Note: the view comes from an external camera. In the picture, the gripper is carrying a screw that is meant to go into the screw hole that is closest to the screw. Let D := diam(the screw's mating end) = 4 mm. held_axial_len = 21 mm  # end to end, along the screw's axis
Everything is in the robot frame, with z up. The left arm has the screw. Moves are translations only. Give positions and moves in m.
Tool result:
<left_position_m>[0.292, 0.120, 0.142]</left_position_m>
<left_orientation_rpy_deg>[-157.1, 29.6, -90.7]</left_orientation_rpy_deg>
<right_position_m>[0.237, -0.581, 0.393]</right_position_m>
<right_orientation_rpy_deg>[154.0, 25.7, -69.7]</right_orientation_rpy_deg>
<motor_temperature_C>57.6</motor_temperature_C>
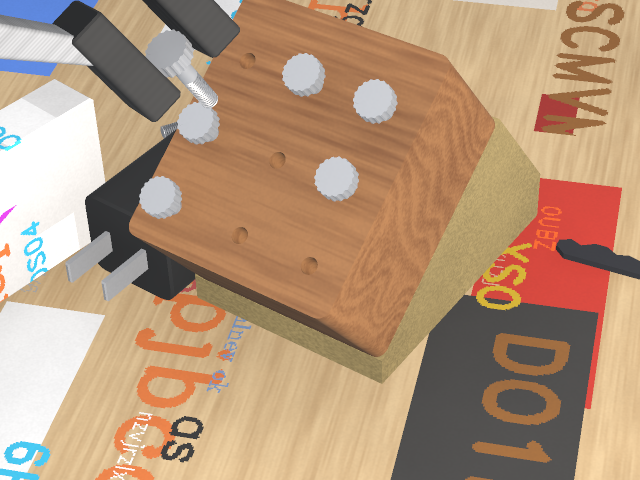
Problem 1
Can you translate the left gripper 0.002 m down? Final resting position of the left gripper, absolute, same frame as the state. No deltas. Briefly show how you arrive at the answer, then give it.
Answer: Now at [0.292, 0.120, 0.142]
Move by [0.000, 0.000, -0.002]
x: 0.292 + 0.000 = 0.292
y: 0.120 + 0.000 = 0.120
z: 0.142 - 0.002 = 0.140
Answer: [0.292, 0.120, 0.140]
